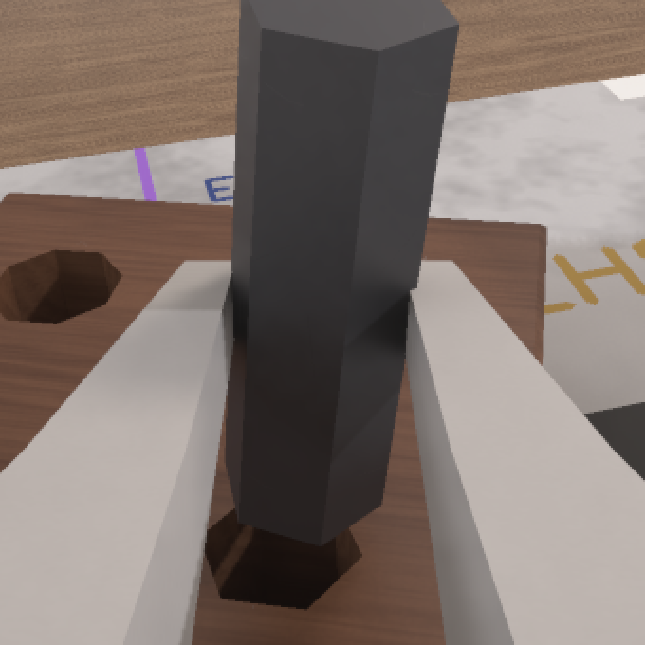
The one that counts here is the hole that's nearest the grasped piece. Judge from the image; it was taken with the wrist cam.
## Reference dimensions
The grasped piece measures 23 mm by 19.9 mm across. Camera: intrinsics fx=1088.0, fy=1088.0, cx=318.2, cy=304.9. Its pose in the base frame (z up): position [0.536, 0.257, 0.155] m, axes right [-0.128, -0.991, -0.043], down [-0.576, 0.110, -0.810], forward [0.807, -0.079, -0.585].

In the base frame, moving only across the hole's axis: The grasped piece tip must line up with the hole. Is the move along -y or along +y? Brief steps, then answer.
Move right ≈ -3.8 mm, along [-0.05, -1.00, 0.00]
Move farther from the camera ≈ -3.9 mm, along [1.00, -0.05, 0.00]
y: -3.8 × -1.0 + -3.9 × -0.05 = 4.0 mm
Answer: +y
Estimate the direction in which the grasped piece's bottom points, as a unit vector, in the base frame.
[0.04, 0.11, -0.99]
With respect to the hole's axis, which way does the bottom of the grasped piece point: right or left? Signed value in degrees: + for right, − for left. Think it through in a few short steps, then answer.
Bottom at (302, 482)
50 mm back along its center line: (332, 170)
If it were straight, that would be at (279, 164)
The difference has a component of 51.7 px right
At about 8.93 px/mm, that's 51.7 / 8.93 = 5.8 mm
Its top leans asin(5.8 / 50) = 7° that way, so its bottom points left
Answer: -7
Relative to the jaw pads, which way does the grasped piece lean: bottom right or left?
left
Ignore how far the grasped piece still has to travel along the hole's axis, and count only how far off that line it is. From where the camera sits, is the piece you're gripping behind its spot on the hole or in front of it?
Behind
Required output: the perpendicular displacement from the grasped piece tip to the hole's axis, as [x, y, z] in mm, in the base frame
[-3.8, 4.0, 0.0]
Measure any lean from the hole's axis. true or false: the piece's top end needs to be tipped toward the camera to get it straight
false
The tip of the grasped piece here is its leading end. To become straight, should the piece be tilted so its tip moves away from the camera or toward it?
It should be tilted so its tip moves toward the camera.
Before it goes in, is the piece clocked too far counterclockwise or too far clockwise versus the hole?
clockwise
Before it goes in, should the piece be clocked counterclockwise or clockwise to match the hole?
counterclockwise
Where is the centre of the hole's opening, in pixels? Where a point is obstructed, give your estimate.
(279, 546)
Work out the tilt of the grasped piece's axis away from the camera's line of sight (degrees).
44
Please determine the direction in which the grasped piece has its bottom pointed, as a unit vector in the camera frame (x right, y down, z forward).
[-0.08, 0.79, 0.60]
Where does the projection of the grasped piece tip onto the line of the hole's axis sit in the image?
(276, 505)
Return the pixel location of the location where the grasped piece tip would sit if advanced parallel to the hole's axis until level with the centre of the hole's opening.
(305, 523)
